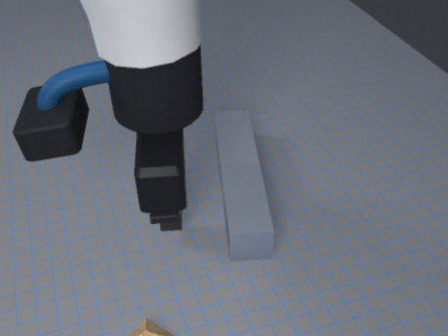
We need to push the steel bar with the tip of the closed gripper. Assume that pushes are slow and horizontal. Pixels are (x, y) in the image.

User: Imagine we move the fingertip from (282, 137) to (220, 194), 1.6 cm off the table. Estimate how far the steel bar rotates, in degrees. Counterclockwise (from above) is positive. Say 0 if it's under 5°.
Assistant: 0
